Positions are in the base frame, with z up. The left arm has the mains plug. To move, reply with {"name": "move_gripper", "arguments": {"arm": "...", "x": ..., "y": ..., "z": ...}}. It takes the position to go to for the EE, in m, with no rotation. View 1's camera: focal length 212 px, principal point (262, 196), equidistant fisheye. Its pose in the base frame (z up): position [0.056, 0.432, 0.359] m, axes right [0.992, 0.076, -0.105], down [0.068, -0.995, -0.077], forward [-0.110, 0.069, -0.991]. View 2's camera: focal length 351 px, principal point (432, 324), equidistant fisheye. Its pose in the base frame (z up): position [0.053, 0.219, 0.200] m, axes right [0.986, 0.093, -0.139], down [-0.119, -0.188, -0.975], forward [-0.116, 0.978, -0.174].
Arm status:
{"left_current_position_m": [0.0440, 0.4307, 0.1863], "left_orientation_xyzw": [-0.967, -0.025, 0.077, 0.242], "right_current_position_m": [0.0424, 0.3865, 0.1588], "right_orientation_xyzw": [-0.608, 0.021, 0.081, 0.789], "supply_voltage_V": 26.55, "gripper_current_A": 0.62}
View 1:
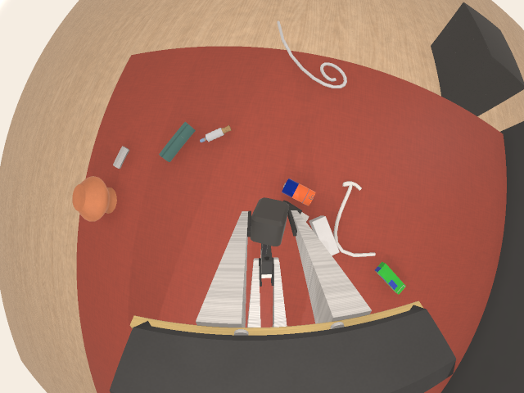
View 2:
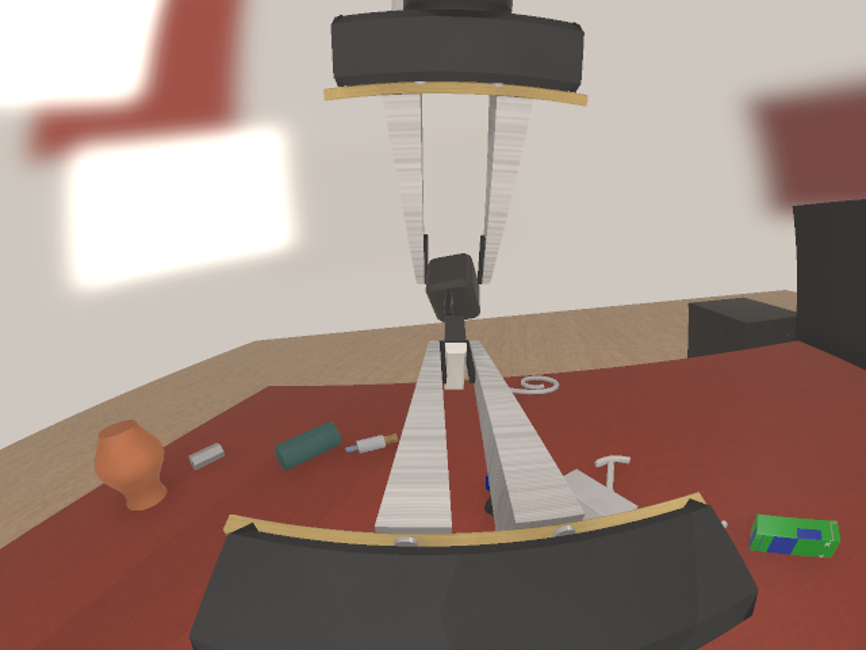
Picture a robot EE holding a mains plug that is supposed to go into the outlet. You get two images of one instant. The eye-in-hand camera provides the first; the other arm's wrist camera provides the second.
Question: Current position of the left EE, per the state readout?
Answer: [0.0440, 0.4307, 0.1863]

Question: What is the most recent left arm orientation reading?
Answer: [-0.967, -0.025, 0.077, 0.242]
